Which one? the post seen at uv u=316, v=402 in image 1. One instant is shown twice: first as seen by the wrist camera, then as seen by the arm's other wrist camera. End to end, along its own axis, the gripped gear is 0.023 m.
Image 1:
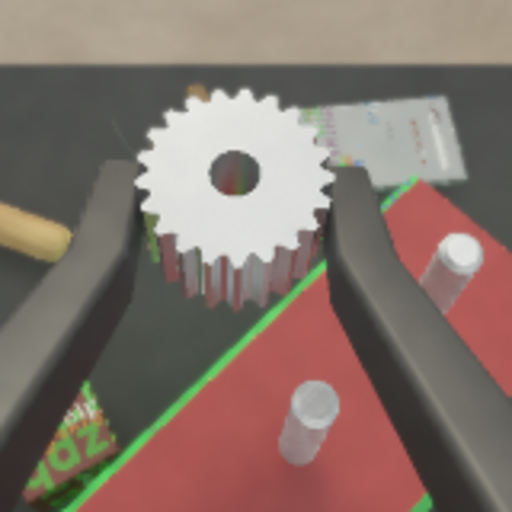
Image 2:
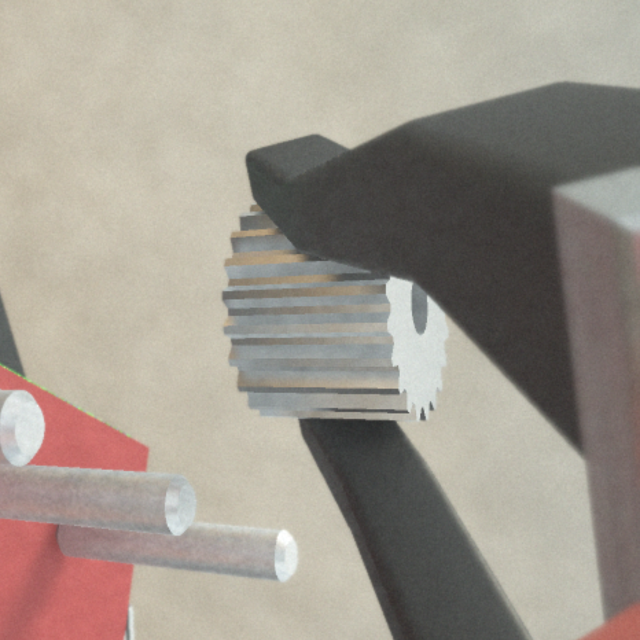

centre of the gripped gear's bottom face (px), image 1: (233, 227)
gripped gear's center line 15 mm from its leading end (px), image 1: (234, 193)
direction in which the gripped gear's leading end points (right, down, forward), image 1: [0.00, 0.46, 0.89]
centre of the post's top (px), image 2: (187, 505)
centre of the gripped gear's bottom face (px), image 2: (265, 309)
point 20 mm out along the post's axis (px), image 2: (330, 517)
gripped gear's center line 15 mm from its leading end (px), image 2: (364, 306)
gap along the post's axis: 3.5 mm
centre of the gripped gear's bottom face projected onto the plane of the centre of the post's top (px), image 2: (244, 310)
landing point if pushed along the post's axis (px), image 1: (233, 234)
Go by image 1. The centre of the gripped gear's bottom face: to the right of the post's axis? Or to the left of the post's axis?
left
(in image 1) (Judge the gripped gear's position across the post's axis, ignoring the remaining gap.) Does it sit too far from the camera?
Yes.
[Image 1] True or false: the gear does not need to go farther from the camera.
True
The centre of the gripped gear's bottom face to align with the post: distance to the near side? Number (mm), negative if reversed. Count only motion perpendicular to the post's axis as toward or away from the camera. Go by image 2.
20.5
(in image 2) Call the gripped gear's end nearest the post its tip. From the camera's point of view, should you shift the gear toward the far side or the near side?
The near side
